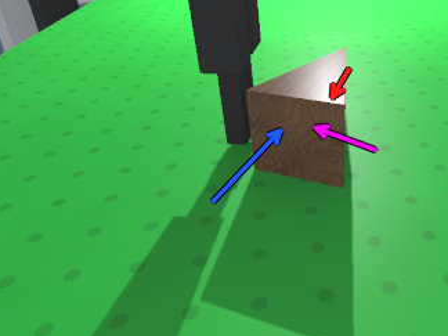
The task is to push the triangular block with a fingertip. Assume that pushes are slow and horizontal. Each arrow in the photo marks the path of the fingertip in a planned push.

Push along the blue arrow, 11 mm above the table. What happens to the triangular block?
It slides, and turns clockwise by about 55° (seen from above).
